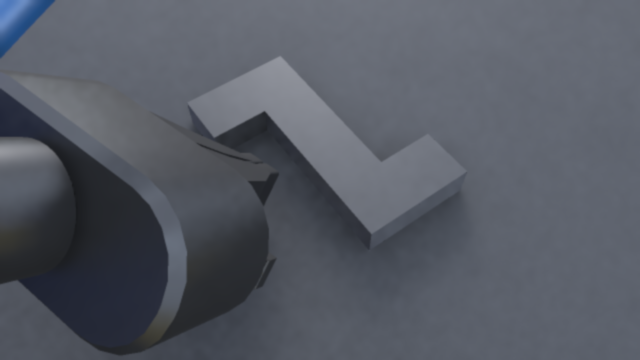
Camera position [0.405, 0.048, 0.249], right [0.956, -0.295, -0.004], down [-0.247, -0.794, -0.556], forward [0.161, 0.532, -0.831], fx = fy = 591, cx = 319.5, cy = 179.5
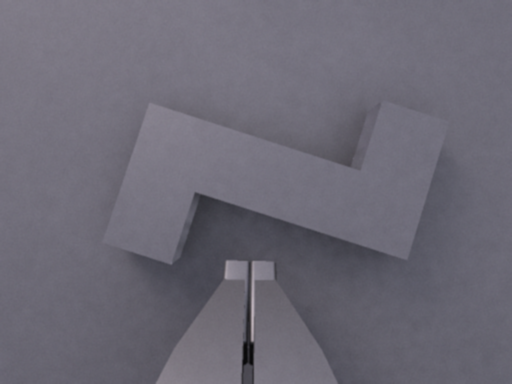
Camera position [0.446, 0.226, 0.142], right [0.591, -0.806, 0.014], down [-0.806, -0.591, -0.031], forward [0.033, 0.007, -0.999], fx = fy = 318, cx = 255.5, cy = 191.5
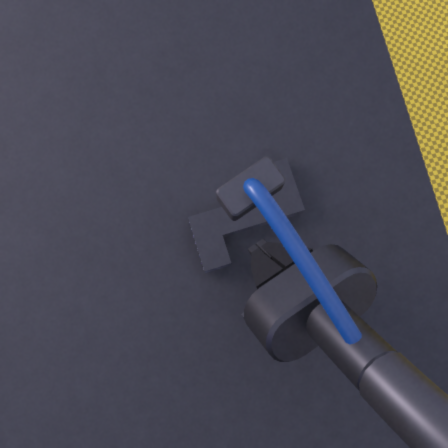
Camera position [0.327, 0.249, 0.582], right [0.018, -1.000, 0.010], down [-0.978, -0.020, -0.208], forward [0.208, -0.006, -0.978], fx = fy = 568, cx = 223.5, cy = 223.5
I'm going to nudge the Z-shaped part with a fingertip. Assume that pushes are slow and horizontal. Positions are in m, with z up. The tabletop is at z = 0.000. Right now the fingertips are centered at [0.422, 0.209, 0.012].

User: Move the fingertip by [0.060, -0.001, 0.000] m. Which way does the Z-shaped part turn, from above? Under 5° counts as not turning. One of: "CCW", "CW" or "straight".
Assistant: CCW

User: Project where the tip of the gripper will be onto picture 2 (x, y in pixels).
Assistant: [338, 156]
